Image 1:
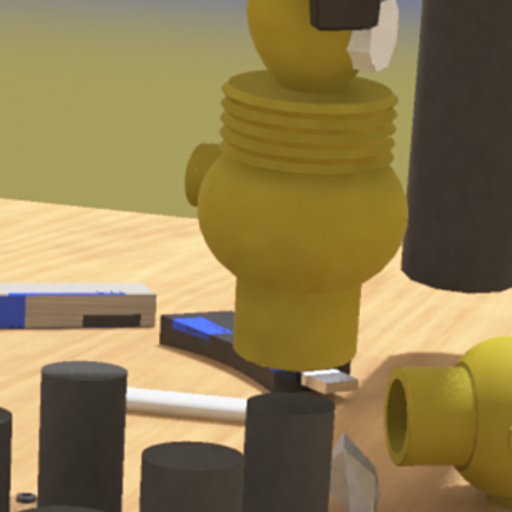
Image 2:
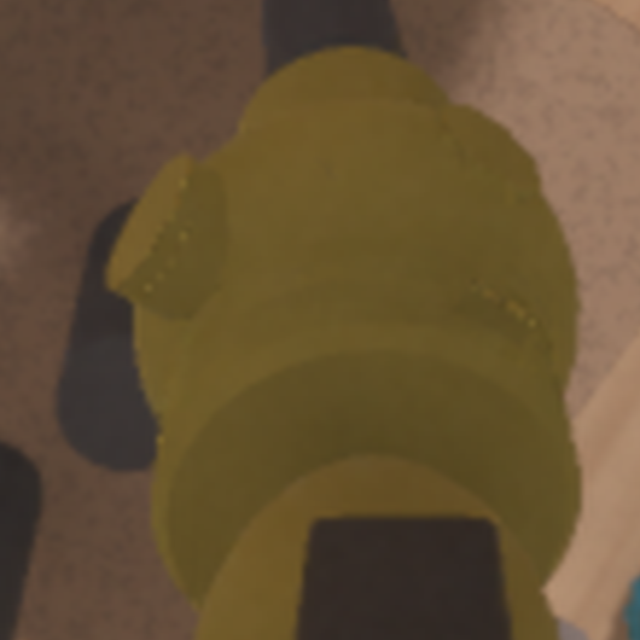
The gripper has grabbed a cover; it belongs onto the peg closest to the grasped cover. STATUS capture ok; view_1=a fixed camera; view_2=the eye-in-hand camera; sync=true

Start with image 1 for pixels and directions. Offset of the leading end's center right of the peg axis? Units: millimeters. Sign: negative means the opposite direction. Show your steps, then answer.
Leading end at (294, 348), peg at (290, 403)
Gap along the axis ≈ 11.2 mm
Pushed straight on, it lands at (291, 403)
Its miss has a component of 0.5 px right
Scale that way ≈ 5.04 px/mm
Offset = 0.5 / 5.04 = 0.1 mm
So: 0.1
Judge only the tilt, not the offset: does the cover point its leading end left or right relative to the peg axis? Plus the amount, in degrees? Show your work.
Leading end at (294, 348)
50 mm back along its center line: (309, 99)
If it were straight, that would be at (310, 93)
The difference has a component of 0.7 px left
At about 5.31 px/mm, that's 0.7 / 5.31 = 0.1 mm
Its back end leans asin(0.1 / 50) = 0° that way
So: 0°
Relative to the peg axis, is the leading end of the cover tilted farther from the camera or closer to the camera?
farther
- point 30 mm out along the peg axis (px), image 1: (300, 254)
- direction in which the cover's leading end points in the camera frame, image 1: [-0.08, 0.93, 0.35]
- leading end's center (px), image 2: (349, 147)
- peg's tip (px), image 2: (342, 109)
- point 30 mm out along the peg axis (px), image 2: (361, 225)
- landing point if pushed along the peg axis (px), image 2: (343, 109)
